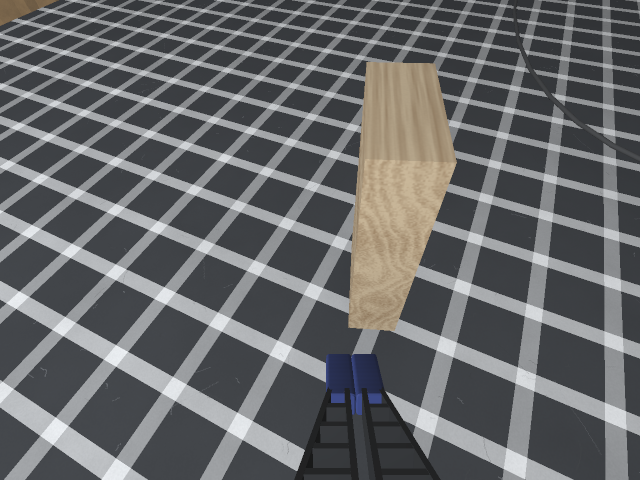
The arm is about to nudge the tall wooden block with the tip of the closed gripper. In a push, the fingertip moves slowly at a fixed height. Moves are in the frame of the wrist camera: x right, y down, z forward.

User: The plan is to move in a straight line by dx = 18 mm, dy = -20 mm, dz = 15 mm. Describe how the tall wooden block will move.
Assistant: It slides, and turns counterclockwise by about 10° (seen from above).
